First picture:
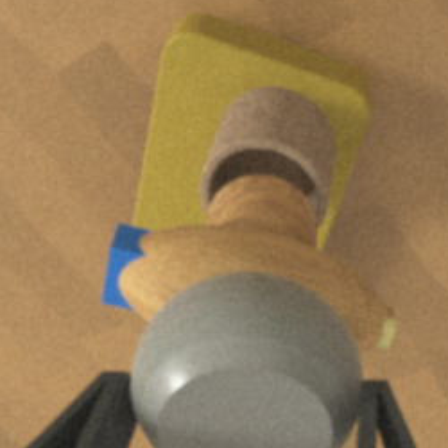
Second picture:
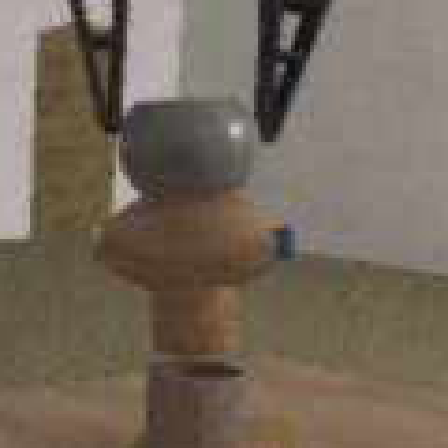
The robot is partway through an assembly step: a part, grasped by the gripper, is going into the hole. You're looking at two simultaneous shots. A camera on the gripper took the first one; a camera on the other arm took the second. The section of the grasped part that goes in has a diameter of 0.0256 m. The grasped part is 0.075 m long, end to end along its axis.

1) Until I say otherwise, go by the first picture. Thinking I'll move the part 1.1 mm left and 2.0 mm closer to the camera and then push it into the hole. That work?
Not yet. Tilt the part's tail end 4° left and 5° farther from the camera, pivoting on its tip. Then make that move, and slide it straight in.
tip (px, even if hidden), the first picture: (263, 222)
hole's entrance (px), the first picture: (263, 198)
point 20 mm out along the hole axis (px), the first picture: (252, 245)
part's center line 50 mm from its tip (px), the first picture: (252, 348)
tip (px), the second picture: (195, 345)
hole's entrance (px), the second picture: (197, 369)
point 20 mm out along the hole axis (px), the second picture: (200, 304)
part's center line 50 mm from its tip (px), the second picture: (189, 181)
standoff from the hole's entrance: 7.0 mm
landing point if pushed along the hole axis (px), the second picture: (194, 367)
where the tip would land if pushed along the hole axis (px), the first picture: (266, 206)
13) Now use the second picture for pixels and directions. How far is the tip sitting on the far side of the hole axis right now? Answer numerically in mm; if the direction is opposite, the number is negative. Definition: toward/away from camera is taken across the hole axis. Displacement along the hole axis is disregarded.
+2.0
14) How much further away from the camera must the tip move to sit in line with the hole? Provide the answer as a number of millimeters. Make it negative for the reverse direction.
-2.0
